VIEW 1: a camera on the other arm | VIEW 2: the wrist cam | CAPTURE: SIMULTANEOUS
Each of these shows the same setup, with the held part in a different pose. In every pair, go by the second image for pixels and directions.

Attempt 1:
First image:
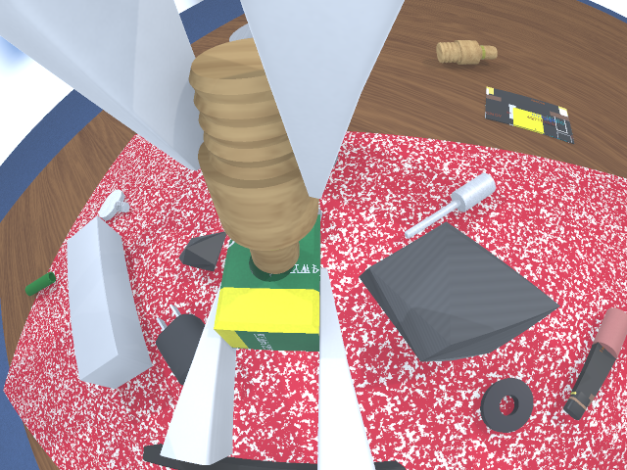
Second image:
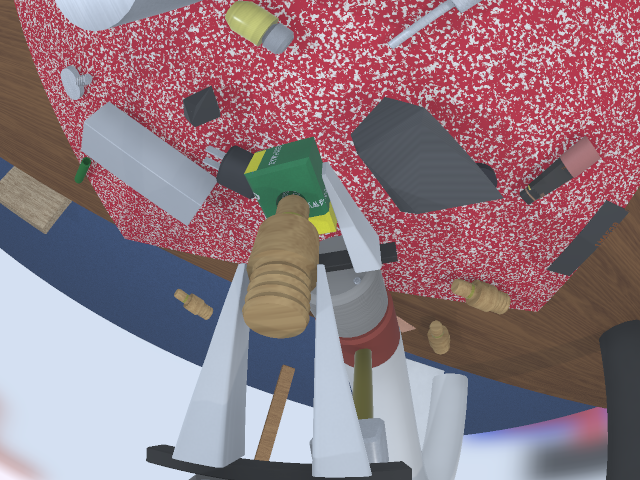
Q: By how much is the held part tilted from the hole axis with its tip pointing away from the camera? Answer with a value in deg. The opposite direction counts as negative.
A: +2

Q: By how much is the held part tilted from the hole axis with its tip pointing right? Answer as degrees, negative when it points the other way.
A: -2

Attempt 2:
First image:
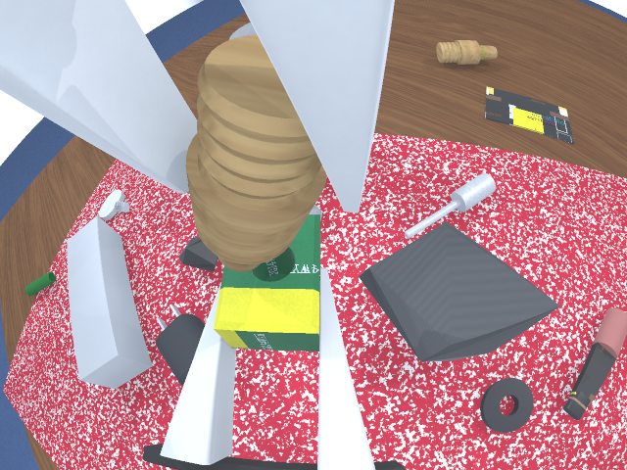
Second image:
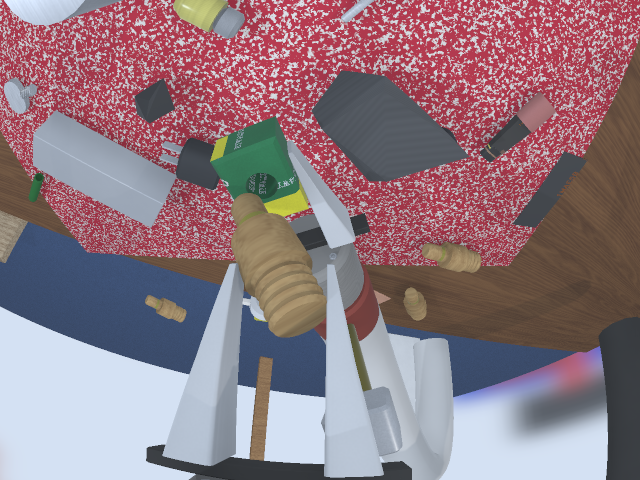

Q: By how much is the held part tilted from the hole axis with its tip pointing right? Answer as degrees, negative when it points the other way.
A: -20
